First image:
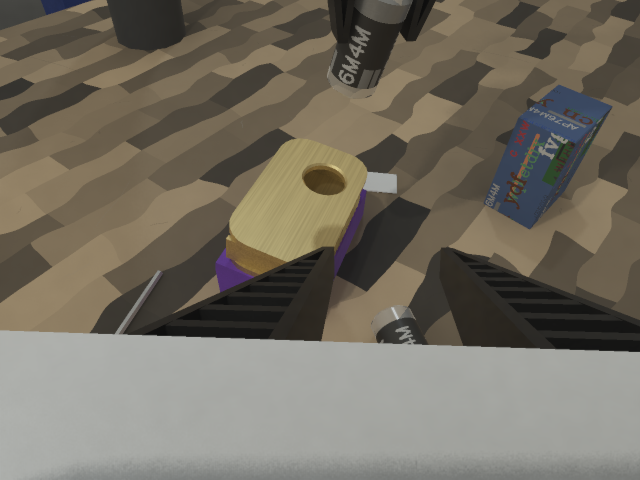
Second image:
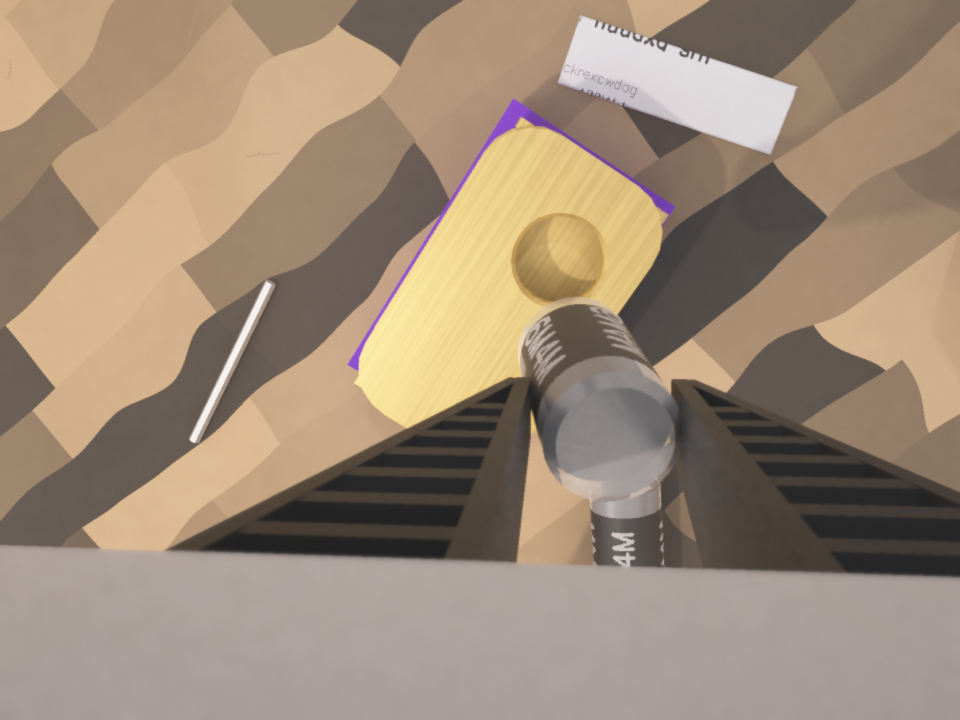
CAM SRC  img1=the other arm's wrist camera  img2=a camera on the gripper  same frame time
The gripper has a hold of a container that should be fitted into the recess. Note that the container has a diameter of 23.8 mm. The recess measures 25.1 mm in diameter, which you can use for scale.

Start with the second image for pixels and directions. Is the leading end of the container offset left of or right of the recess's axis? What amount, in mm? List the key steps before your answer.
Leading end at [572, 348], recess at [559, 261]
Gap along the axis ≈ 67.1 mm
Pushed straight in, it lands at [556, 285]
Its miss has a component of 2.8 px left
Scale that way ≈ 3.54 px/mm
Offset = 2.8 / 3.54 = 0.8 mm
Answer: 0.8 mm left
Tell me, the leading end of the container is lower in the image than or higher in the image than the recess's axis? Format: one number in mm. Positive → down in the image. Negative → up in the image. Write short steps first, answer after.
Leading end at [572, 348], recess at [559, 261]
Gap along the axis ≈ 67.1 mm
Pushed straight in, it lands at [556, 285]
Its miss has a component of 24.3 px down in the image
Scale that way ≈ 3.49 px/mm
Offset = 24.3 / 3.49 = 7.0 mm
Answer: 7.0
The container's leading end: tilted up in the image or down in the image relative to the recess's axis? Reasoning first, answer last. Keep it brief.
Leading end at [572, 348]
30 mm back along its center line: [596, 401]
If it were straight, that would be at [583, 391]
The difference has a component of 10.6 px down in the image
At about 5.22 px/mm, that's 10.6 / 5.22 = 2.0 mm
Its back end leans asin(2.0 / 30) = 4° that way, so its leading end points up in the image
Answer: up
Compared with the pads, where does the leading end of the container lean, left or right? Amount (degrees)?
8° left
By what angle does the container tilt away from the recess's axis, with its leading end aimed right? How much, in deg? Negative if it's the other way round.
-5
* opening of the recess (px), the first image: [324, 178]
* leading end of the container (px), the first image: [350, 85]
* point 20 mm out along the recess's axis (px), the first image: [330, 152]
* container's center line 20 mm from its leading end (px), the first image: [364, 47]
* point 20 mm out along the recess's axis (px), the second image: [564, 274]
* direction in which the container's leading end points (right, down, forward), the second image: [-0.04, -0.34, 0.94]
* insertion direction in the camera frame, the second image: [0.04, -0.28, 0.96]
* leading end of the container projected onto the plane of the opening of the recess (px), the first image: [326, 187]
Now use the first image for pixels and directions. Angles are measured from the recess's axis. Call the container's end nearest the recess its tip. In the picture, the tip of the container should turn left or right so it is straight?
right
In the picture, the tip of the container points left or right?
left
